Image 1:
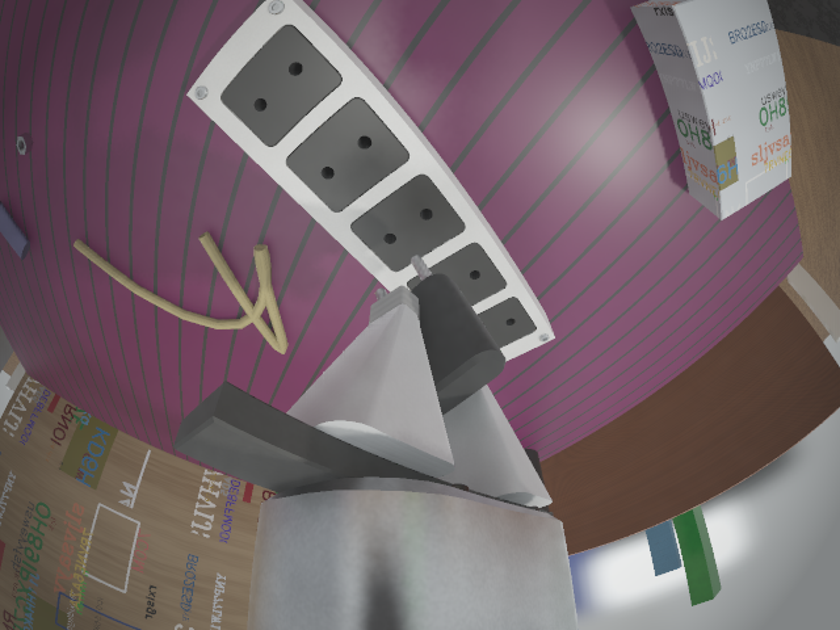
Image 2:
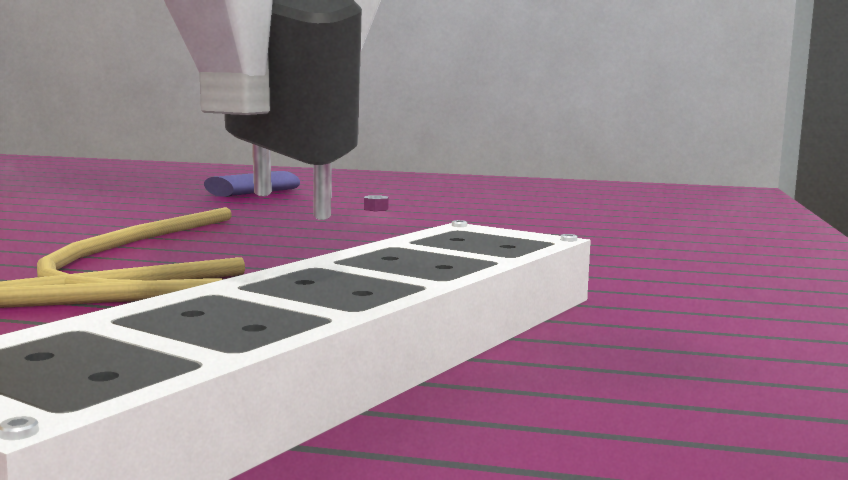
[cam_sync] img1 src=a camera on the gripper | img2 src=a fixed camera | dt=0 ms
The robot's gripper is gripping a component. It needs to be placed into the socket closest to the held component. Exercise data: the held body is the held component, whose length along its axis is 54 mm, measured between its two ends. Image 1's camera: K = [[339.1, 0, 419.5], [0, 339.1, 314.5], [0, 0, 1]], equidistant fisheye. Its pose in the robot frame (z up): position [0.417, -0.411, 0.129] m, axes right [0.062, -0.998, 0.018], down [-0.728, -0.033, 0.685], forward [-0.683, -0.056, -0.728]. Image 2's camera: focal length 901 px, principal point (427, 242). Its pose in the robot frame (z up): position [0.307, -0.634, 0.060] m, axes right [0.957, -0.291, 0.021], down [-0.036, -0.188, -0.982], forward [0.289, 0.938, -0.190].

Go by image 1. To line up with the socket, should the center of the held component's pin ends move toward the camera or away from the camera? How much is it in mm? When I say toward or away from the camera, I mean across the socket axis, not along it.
9.8 mm toward

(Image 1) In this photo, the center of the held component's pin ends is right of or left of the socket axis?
Left

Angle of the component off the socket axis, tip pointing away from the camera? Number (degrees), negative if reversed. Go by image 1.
-3

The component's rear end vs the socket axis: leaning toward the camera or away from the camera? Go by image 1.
Away

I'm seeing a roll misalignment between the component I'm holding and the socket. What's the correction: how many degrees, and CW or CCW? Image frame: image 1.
2° CW

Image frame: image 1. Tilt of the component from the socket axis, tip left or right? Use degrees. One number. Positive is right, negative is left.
-21

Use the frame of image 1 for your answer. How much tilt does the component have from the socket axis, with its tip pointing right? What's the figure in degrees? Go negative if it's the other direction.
-21
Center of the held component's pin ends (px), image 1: (397, 275)
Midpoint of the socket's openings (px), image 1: (407, 226)
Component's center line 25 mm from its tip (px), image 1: (421, 321)
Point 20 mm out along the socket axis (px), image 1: (407, 252)
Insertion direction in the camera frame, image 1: [-0.02, -0.68, 0.73]
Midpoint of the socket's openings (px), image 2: (332, 287)
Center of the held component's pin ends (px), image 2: (292, 204)
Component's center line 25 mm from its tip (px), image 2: (290, 113)
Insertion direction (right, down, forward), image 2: [-0.02, 0.98, 0.19]
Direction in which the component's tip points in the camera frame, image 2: [-0.07, 0.85, 0.53]
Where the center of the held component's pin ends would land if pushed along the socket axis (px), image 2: (292, 286)
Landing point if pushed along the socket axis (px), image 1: (399, 246)

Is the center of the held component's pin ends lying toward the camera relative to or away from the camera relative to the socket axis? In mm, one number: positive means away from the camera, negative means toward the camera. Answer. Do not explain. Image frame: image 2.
1.6

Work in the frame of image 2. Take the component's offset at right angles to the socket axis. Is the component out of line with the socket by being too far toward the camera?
No
